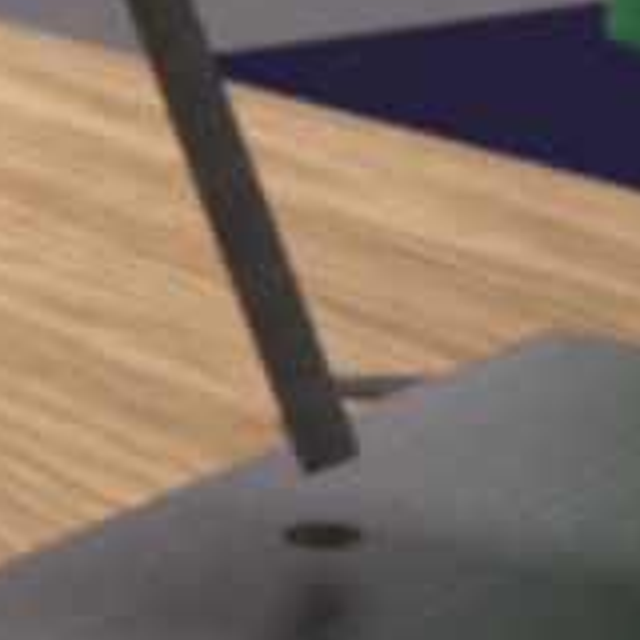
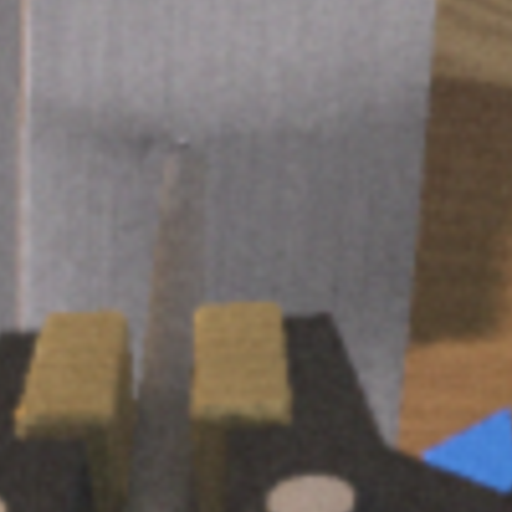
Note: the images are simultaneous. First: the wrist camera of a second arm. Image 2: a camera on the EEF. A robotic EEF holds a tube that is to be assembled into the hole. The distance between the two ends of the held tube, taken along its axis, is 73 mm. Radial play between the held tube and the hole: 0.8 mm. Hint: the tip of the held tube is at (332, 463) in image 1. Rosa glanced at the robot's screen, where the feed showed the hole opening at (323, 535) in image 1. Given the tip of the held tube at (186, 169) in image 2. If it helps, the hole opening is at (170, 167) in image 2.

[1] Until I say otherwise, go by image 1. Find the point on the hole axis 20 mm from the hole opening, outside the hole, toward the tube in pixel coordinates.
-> (325, 288)
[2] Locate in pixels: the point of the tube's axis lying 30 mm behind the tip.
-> (197, 102)
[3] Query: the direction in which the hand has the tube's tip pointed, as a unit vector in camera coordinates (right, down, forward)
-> [0.36, 0.92, 0.13]
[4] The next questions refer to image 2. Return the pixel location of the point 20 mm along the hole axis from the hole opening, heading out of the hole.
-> (240, 222)
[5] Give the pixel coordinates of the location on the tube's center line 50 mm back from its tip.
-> (170, 394)
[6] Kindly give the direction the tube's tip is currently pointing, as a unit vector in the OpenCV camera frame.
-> [-0.03, -0.22, 0.97]
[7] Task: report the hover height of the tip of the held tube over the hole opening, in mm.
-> 5.5 mm
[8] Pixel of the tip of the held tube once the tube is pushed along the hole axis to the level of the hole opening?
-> (169, 156)
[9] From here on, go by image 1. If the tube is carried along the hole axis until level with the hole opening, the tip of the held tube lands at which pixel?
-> (331, 529)
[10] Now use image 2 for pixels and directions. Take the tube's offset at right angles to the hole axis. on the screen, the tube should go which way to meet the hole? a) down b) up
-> a
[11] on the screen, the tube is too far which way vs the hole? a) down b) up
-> b
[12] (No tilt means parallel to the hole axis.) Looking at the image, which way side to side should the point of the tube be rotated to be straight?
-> Left
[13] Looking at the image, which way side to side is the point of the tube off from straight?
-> Right
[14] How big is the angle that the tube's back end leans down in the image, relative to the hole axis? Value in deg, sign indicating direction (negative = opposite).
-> 2
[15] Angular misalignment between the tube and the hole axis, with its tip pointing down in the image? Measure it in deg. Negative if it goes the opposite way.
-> -2
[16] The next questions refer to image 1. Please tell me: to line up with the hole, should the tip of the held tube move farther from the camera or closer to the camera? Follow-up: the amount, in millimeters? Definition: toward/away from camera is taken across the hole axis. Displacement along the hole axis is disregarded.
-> closer, 1.2 mm
